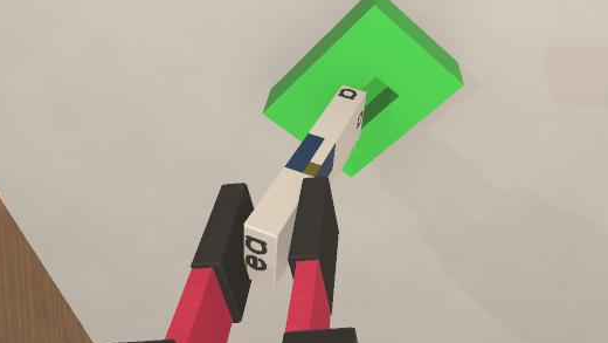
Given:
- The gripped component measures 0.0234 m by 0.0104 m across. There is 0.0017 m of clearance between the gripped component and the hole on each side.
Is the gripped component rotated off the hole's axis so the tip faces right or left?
Right

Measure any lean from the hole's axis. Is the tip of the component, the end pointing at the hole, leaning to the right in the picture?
Yes

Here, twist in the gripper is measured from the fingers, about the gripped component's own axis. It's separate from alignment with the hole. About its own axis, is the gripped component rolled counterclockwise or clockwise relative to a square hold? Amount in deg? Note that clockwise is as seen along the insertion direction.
14° clockwise

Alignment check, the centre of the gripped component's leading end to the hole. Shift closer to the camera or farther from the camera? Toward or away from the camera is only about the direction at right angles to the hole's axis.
Farther

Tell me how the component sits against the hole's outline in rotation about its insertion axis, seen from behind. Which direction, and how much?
Counterclockwise, 36 degrees

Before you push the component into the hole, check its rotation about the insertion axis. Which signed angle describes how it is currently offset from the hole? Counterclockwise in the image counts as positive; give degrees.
+36°

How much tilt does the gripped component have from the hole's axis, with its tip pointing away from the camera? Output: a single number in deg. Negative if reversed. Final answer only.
-1

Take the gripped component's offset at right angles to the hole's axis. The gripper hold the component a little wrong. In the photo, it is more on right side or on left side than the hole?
Left side

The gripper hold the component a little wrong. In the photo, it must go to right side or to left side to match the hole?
Right side

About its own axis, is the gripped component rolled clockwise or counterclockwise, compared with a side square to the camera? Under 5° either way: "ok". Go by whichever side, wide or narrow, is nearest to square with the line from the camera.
Counterclockwise

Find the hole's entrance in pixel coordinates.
x=366, y=105

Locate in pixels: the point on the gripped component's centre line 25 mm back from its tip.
x=329, y=147

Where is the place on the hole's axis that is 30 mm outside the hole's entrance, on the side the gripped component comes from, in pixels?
x=364, y=149

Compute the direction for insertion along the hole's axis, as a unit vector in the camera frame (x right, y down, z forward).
[0.00, -0.48, 0.88]

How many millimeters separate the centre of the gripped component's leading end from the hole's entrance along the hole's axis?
6.7 mm

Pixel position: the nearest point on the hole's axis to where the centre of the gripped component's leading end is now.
x=365, y=114

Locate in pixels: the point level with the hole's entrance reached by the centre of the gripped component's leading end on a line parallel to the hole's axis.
x=352, y=102

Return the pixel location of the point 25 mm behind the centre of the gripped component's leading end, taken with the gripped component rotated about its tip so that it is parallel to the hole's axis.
x=348, y=148

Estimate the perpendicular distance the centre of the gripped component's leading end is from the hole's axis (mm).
6.1
